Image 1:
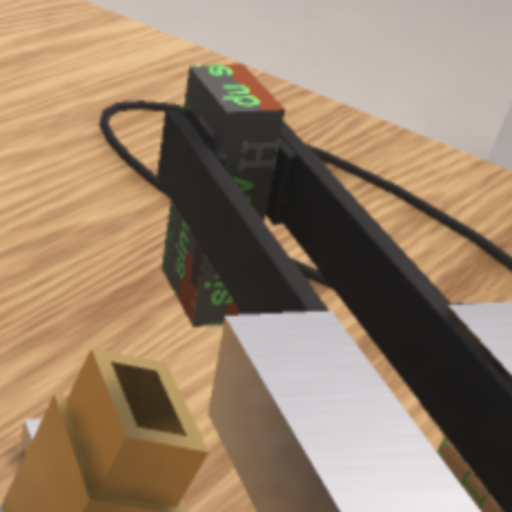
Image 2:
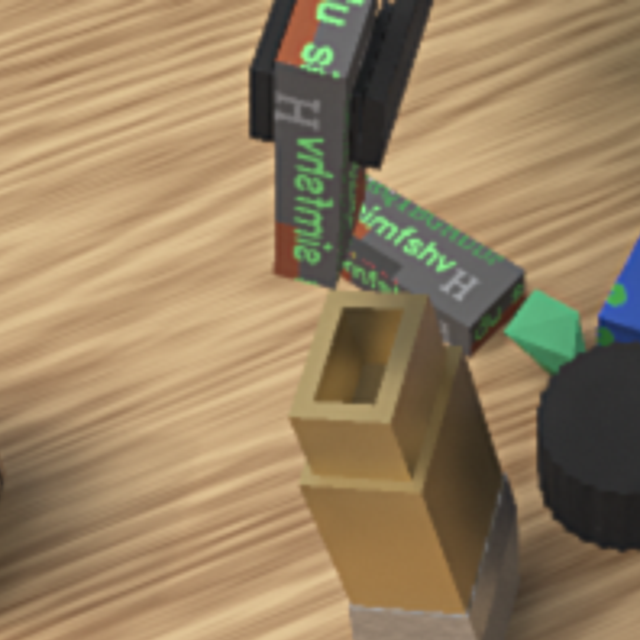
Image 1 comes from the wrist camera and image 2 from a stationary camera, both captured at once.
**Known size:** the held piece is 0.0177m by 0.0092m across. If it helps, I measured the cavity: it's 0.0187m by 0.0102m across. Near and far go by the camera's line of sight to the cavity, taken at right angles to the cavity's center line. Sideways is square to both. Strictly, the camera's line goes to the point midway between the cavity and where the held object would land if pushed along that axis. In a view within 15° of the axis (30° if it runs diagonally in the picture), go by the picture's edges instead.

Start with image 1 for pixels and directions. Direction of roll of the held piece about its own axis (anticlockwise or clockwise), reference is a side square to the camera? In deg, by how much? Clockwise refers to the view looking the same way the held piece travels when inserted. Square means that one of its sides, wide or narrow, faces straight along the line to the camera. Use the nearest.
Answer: anticlockwise, 24 deg
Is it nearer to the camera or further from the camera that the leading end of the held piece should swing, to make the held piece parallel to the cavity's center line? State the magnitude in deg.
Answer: nearer, 10 deg
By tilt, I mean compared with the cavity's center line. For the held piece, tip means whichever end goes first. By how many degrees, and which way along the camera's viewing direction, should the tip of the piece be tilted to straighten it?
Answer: 10° toward the camera
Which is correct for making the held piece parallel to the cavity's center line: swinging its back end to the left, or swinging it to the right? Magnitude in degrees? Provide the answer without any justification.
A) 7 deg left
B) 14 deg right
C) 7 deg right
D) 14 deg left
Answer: B
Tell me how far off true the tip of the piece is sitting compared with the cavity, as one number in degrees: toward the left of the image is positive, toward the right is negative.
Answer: -14°
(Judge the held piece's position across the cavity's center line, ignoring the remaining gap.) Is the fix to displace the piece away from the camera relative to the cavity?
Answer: Yes
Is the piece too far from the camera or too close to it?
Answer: Too close to the camera, by 0.9 mm.
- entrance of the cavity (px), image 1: (147, 397)
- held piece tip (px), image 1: (201, 295)
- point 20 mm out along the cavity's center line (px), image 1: (190, 316)
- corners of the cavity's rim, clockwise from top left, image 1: (110, 361), (156, 370), (187, 436), (137, 427)
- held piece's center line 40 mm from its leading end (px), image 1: (233, 97)
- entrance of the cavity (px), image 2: (358, 355)
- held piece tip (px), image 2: (320, 235)
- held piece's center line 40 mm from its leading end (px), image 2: (327, 30)
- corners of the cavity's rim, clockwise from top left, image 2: (342, 306), (404, 309), (375, 405), (312, 401)
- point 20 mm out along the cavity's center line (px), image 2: (325, 265)
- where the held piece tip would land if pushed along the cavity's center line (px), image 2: (363, 351)
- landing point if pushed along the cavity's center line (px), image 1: (146, 399)
